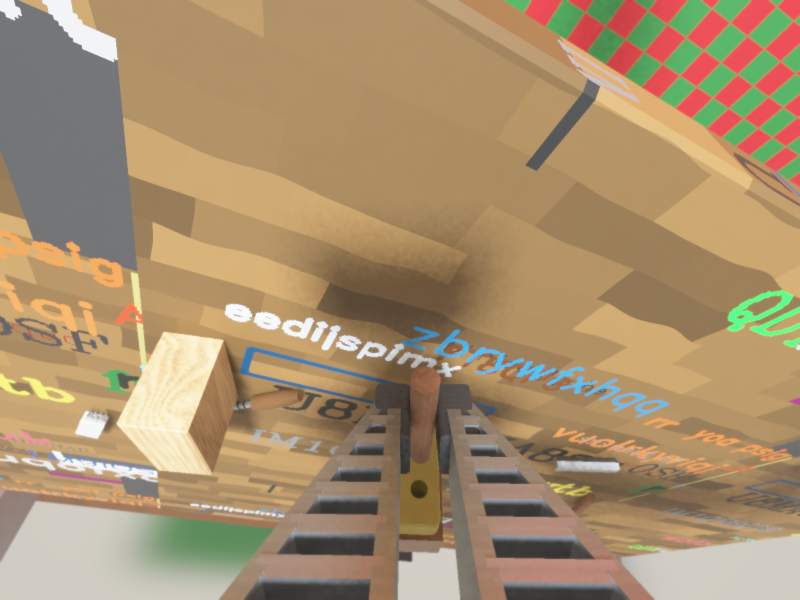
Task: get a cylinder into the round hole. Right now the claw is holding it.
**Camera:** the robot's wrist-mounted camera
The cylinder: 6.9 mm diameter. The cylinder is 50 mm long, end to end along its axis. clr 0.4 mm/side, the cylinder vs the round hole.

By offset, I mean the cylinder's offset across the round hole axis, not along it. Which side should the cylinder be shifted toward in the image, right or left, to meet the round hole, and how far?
Right, 1 mm

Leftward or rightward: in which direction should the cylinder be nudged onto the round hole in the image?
Rightward

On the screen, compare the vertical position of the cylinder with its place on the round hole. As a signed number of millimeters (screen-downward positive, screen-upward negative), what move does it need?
-3 mm
